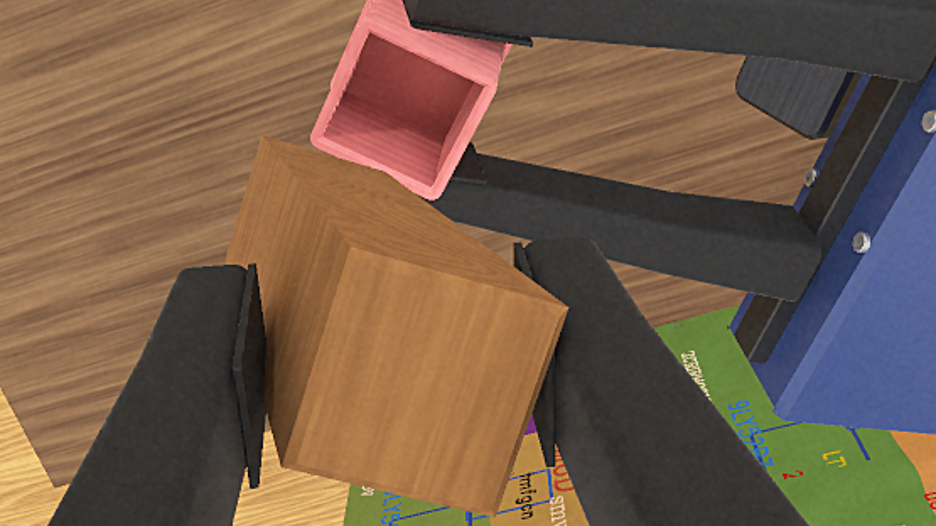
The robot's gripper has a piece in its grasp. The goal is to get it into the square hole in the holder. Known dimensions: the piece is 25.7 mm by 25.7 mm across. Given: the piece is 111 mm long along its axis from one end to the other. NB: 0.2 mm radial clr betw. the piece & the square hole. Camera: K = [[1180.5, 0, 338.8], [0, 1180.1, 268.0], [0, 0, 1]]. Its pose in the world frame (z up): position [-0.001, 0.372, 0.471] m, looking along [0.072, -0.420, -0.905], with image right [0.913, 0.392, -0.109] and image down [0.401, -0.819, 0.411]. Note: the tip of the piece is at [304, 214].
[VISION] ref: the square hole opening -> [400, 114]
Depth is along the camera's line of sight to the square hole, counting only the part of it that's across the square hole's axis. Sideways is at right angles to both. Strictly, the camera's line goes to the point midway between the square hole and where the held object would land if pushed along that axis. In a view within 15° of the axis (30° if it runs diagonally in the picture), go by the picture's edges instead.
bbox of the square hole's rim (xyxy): [321, 33, 484, 189]
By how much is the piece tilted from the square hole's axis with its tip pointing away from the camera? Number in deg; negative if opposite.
+24
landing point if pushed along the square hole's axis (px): [328, 163]
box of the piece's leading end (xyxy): [232, 142, 376, 283]
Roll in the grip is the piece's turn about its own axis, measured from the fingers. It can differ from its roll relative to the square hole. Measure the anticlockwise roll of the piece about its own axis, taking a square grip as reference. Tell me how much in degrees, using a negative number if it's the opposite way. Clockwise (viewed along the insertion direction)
-22
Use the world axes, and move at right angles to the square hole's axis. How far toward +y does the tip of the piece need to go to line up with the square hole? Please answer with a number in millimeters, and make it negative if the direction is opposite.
+17.6
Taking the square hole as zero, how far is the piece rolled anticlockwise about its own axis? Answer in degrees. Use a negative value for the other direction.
+5
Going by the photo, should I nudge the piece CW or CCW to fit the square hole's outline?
Nudge it 5° CW.
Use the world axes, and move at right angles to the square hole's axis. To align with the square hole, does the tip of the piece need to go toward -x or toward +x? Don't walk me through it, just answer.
+x
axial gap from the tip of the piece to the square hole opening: 23.9 mm
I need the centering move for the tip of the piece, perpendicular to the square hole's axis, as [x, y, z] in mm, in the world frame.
[9.5, 17.6, 2.6]
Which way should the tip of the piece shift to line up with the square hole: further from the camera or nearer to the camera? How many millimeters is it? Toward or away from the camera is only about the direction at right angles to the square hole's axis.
nearer, 17.4 mm
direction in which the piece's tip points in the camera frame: [-0.15, -0.22, 0.96]
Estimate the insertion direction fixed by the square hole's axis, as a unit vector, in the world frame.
[0.03, 0.13, -0.99]
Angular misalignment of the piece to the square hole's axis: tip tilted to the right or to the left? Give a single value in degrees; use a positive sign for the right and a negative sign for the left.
-12
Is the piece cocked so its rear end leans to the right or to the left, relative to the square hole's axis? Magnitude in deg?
right, 12°
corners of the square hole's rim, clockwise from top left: [368, 33], [484, 88], [431, 189], [321, 138]
